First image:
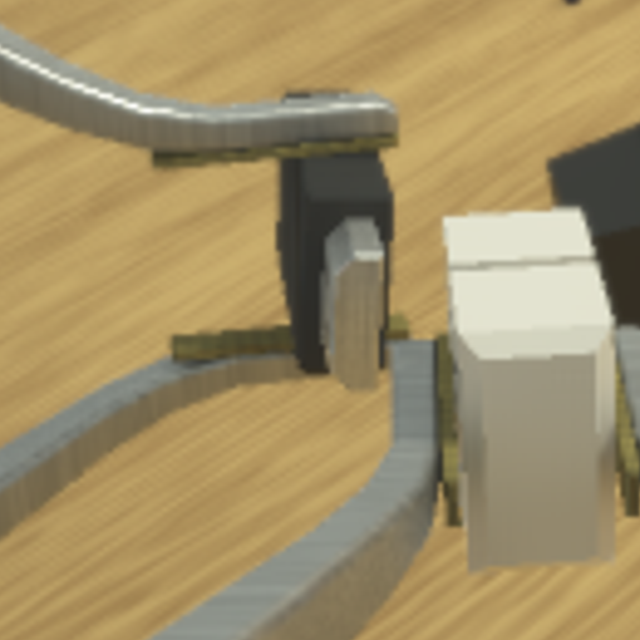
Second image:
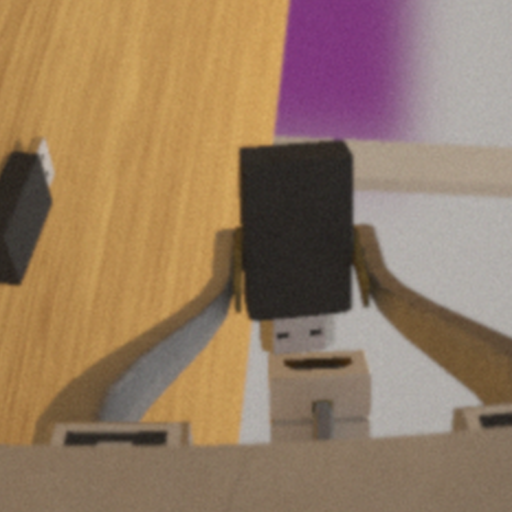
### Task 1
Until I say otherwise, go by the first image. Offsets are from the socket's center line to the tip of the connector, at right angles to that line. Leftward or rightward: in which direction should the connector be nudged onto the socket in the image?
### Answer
Rightward
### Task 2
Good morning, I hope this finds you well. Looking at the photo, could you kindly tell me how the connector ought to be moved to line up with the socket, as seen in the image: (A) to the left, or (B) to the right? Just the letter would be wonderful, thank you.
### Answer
B
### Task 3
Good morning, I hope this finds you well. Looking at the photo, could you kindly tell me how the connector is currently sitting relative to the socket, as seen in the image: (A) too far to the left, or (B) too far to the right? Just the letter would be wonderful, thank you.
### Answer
A
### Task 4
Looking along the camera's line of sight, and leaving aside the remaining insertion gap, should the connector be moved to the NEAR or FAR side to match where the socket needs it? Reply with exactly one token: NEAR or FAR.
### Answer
NEAR
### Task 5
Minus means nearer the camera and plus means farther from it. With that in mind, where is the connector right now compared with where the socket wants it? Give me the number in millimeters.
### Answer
+4.3 mm
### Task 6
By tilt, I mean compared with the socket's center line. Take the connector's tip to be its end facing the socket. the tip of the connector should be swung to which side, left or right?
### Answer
left
